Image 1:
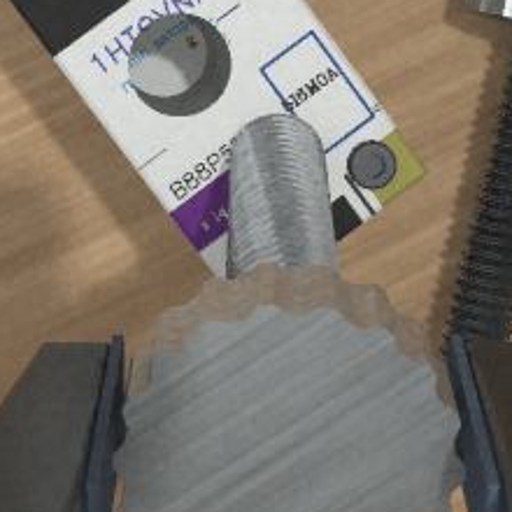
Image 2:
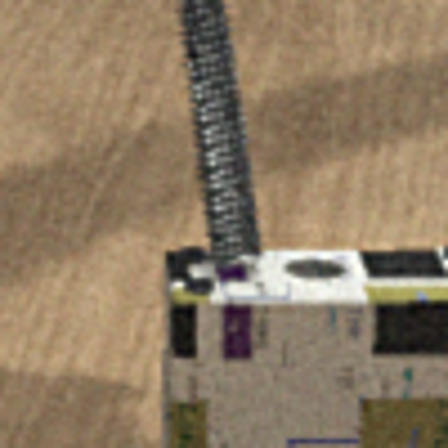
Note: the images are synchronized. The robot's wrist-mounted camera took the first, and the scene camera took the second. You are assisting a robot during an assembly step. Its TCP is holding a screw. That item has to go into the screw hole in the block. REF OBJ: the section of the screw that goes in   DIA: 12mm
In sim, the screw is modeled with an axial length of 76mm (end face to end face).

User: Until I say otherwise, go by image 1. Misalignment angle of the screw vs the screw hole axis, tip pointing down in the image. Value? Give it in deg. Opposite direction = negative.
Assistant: -14

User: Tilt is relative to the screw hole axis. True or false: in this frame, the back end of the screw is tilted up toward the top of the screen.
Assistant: False

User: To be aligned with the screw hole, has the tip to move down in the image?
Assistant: no

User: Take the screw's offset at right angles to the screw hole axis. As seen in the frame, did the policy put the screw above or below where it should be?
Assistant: Below

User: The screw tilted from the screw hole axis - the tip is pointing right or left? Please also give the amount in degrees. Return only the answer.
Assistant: right, 5 degrees

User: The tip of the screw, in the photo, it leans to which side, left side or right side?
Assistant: right

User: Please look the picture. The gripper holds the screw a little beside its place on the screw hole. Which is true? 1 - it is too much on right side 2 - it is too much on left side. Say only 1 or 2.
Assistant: 1
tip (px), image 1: (277, 156)
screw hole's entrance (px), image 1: (179, 64)
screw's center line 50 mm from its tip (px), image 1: (284, 329)
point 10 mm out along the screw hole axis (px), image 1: (184, 67)
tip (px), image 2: (237, 261)
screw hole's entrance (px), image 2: (314, 269)
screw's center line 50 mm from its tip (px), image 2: (202, 11)
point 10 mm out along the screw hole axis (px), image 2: (316, 222)
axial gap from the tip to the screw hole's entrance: 3 mm
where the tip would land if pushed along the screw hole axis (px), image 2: (237, 274)
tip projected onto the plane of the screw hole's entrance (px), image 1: (275, 154)

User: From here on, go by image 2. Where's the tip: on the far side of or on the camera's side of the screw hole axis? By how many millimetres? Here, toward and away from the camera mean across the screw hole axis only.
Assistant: camera's side, 5 mm

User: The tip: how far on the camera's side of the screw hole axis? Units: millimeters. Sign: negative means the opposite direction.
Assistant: 5
